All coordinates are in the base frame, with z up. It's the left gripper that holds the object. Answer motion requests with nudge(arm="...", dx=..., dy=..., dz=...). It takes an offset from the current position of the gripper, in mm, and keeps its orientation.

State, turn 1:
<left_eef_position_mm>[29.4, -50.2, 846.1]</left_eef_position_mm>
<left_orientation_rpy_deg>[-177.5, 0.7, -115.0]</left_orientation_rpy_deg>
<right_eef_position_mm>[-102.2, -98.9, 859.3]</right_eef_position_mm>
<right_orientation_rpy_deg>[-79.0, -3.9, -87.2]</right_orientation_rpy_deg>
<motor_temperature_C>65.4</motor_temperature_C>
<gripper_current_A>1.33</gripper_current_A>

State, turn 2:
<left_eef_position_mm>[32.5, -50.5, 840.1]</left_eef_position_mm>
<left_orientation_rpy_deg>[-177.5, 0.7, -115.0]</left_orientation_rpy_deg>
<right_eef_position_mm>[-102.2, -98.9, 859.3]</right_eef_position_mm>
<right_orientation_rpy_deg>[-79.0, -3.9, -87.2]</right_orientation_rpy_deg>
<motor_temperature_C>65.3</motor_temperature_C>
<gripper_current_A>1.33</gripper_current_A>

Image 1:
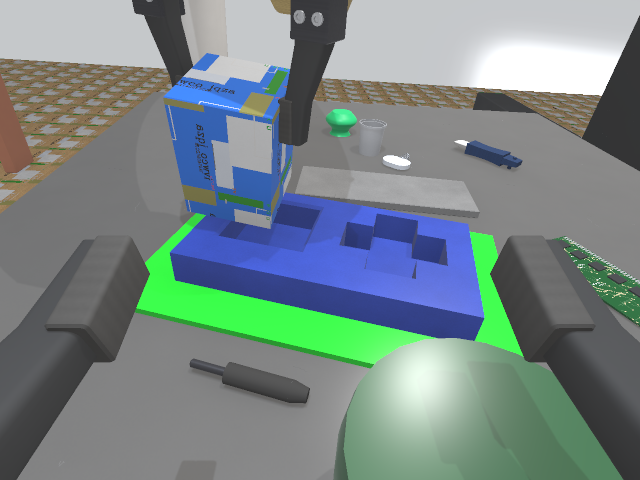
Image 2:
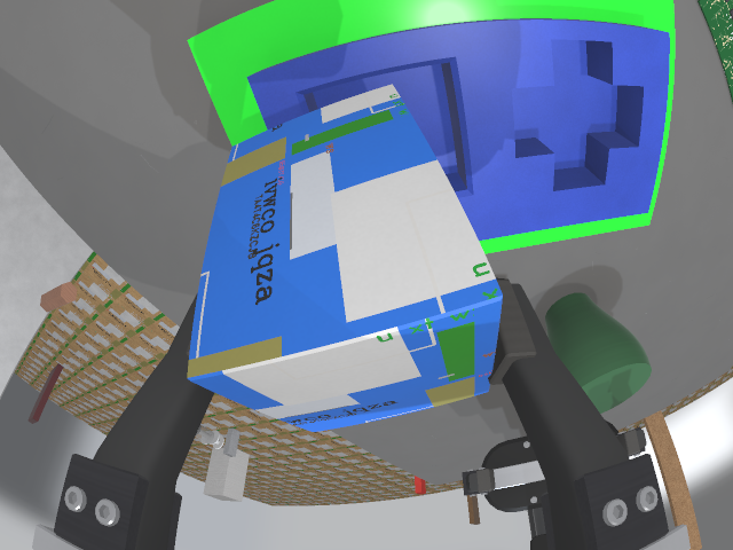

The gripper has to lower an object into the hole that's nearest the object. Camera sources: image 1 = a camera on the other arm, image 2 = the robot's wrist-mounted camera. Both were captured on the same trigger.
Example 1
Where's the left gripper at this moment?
[32.5, -50.5, 840.1]
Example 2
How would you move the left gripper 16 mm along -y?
nudge(arm="left", dx=0.0, dy=-16.0, dz=0.0)
